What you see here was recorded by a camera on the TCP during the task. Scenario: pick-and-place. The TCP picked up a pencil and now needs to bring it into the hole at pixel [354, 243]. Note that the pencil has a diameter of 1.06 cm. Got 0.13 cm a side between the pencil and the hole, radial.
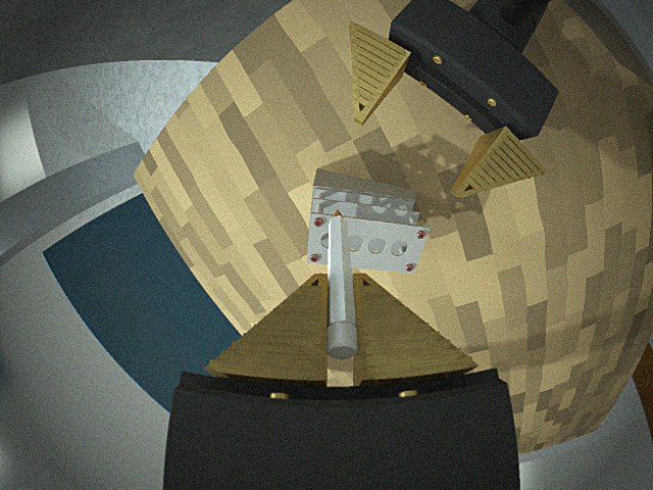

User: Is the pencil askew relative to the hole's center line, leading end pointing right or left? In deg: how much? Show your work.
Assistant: Leading end at [337, 210]
50 mm back along its center line: [339, 263]
If it were straight, that would be at [338, 259]
The difference has a component of 0.2 px right
At about 2.29 px/mm, that's 0.2 / 2.29 = 0.1 mm
Its rear end leans asin(0.1 / 50) = 0° that way
Answer: 0°
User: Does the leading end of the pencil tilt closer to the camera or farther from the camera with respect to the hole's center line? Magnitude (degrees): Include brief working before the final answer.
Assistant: Leading end at [337, 210]
50 mm back along its center line: [339, 263]
If it were straight, that would be at [338, 259]
The difference has a component of 4.0 px farther from the camera
At about 1.84 px/mm, that's 4.0 / 1.84 = 2.2 mm
Its rear end leans asin(2.2 / 50) = 3° that way, so its leading end points closer to the camera
Answer: Closer, 3°
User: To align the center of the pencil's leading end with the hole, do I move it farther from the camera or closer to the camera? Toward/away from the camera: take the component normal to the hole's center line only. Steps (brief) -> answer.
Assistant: Leading end at [337, 210], hole at [354, 243]
Gap along the axis ≈ 9.2 mm
Pushed straight in, it lands at [337, 203]
Its miss has a component of 41.1 px closer to the camera
Scale that way ≈ 1.33 px/mm
Offset = 41.1 / 1.33 = 30.9 mm
Answer: Farther
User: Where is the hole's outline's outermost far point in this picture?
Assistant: [354, 251]
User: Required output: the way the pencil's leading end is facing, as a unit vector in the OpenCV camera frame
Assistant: [0.00, -0.57, 0.82]
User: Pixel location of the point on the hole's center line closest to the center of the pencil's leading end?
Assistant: [355, 251]
